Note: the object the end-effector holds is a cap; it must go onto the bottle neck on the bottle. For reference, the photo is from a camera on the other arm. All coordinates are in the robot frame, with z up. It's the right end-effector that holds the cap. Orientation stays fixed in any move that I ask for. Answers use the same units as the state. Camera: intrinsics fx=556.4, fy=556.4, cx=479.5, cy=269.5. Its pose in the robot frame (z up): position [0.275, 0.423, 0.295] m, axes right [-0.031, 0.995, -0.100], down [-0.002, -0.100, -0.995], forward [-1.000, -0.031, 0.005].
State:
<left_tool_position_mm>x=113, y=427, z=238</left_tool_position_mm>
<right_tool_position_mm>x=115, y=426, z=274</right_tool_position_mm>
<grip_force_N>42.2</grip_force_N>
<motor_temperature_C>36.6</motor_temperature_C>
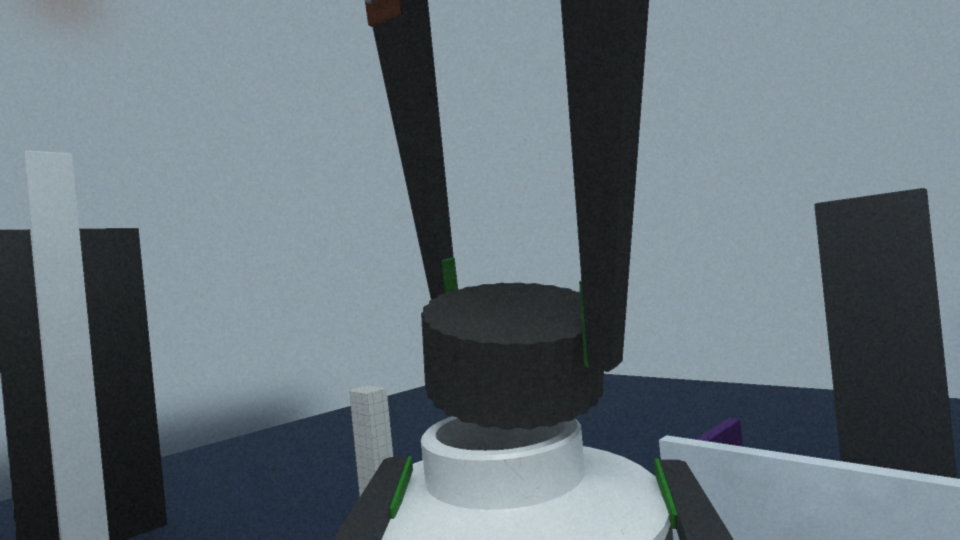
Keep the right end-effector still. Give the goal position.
x=115, y=426, z=274
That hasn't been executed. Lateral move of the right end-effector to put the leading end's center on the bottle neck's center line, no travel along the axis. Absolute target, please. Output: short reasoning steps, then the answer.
Now at x=115, y=426, z=274
Move by x=4, y=-5, z=0
x: 115 + 4 = 119
y: 426 - 5 = 421
z: 274 + 0 = 274
So: x=119, y=421, z=274
